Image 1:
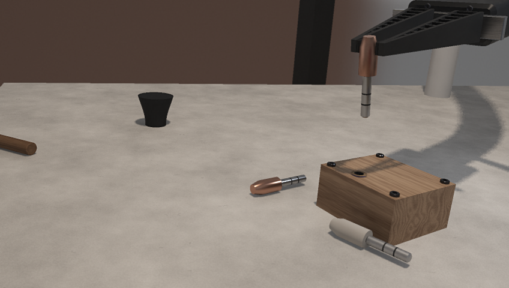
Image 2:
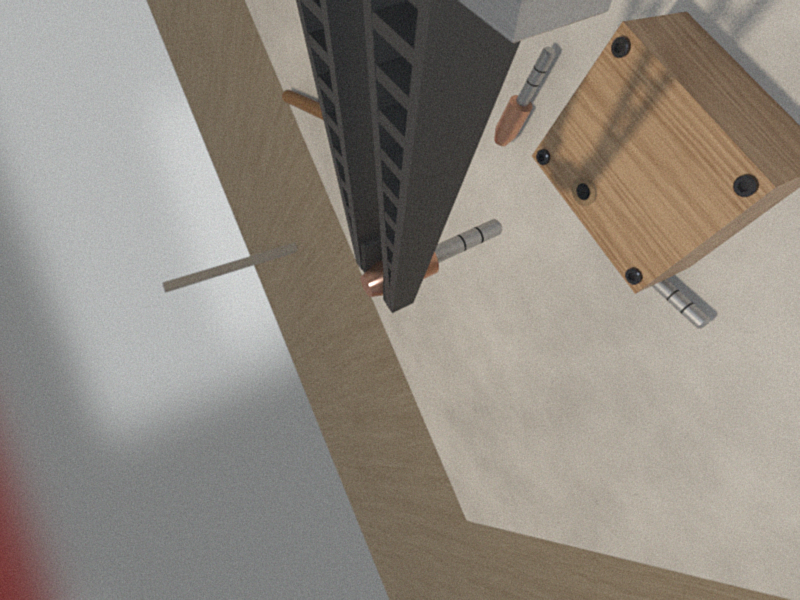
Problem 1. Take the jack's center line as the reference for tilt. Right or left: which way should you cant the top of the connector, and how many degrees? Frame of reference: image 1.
Right, 4 degrees
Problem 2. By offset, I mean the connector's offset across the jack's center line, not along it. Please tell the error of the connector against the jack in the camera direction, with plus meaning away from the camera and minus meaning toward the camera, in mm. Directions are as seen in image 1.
-2.5 mm
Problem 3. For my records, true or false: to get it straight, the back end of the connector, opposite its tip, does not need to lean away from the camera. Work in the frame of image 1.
False
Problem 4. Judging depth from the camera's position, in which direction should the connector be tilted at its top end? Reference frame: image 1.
Away from the camera's position
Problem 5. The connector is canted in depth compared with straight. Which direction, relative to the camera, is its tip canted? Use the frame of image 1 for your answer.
Away from the camera
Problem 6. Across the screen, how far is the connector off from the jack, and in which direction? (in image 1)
1.4 mm to the left
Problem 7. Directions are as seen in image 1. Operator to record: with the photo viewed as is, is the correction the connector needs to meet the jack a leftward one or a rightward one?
Rightward
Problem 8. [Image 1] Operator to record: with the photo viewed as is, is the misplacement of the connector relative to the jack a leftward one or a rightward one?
Leftward
